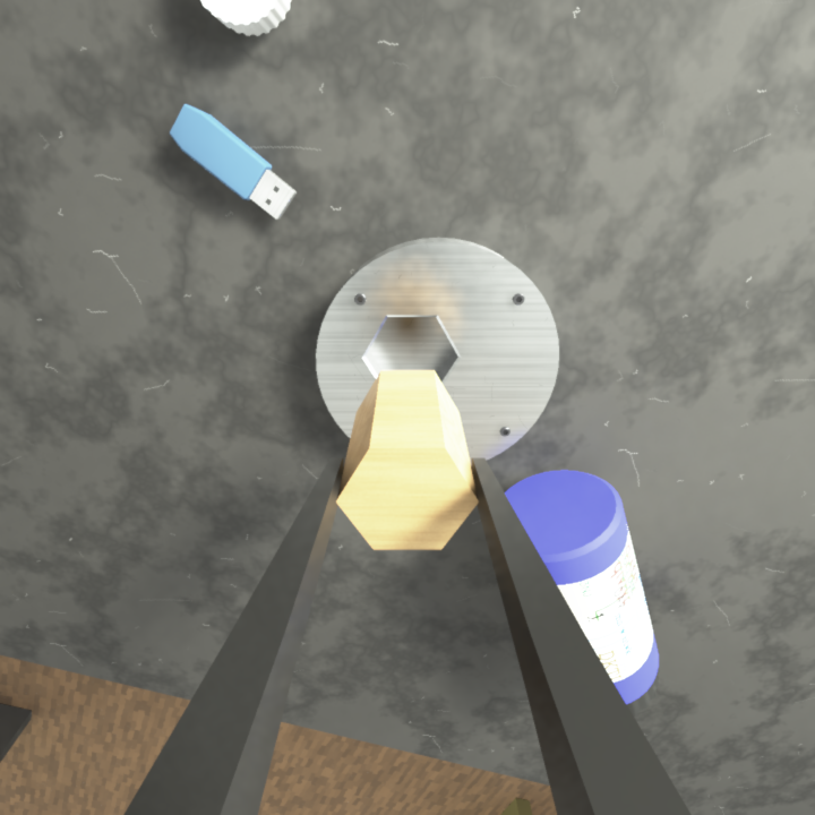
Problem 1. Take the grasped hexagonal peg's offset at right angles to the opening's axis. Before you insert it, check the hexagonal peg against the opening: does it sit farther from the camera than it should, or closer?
Farther

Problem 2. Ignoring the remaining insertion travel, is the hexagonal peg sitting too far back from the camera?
Yes.

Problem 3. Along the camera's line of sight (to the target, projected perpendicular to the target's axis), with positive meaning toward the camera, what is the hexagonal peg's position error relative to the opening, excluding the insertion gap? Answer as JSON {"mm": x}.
{"mm": -5.2}

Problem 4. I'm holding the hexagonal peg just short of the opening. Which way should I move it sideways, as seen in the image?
Right.

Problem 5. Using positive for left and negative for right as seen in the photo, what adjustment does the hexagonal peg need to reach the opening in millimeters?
-1.8 mm
